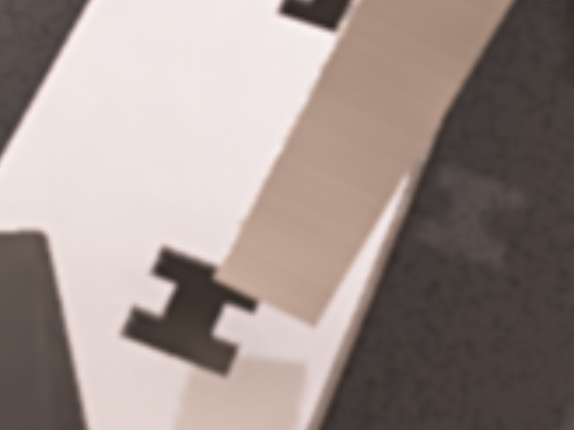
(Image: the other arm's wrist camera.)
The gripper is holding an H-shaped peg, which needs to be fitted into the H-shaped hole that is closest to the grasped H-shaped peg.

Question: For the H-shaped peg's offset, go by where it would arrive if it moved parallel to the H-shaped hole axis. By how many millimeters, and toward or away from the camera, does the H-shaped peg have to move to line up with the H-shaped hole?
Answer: 1.6 mm toward the camera.

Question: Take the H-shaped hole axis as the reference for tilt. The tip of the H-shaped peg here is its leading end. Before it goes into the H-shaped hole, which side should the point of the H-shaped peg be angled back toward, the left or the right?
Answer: It should be angled back toward the right.

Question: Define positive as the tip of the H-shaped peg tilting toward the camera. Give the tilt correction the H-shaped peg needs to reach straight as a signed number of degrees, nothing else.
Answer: -11.1

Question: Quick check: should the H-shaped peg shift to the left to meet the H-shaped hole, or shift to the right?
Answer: It should shift to the left.

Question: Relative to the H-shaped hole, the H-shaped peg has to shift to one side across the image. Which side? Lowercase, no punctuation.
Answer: left

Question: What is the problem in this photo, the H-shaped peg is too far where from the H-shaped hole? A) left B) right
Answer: B
